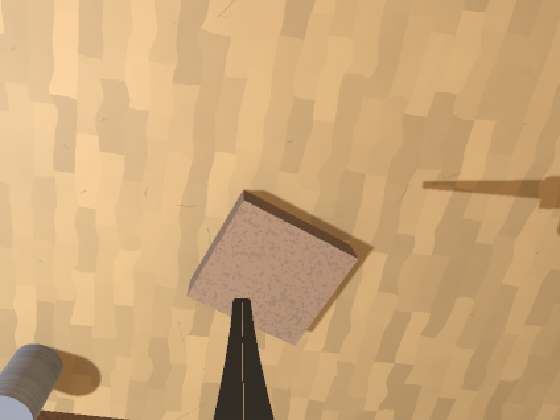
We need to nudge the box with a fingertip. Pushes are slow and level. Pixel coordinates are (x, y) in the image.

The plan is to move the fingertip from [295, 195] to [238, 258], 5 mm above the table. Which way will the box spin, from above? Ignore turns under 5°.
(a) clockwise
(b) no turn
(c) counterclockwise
c
